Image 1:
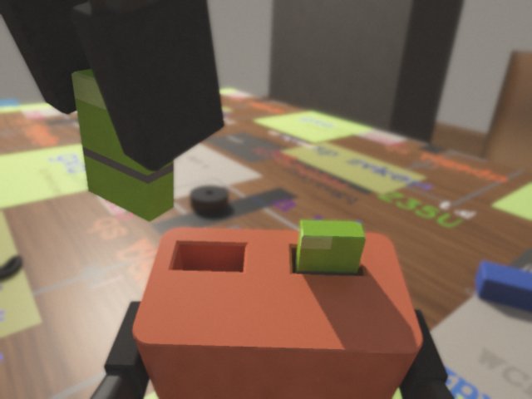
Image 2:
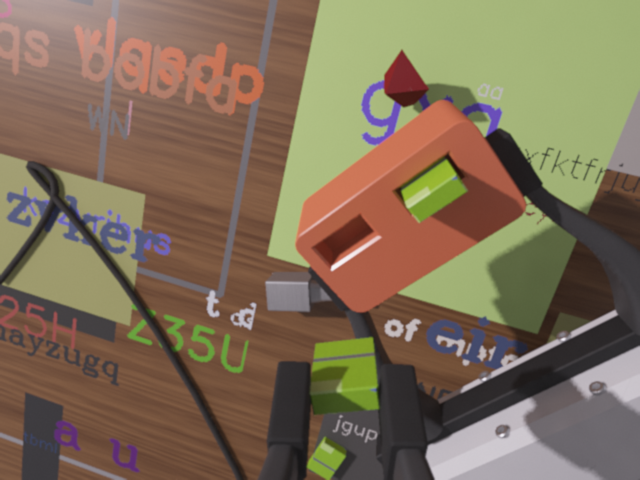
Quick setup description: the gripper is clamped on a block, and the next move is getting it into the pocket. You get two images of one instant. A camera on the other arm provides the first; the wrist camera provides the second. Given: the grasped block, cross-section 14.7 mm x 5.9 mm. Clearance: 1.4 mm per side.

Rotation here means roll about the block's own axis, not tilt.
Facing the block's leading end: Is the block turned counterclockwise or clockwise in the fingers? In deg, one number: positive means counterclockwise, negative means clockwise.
-10

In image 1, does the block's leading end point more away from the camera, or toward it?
away

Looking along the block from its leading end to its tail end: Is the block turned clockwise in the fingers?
yes

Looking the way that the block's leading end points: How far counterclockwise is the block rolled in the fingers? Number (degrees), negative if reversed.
10
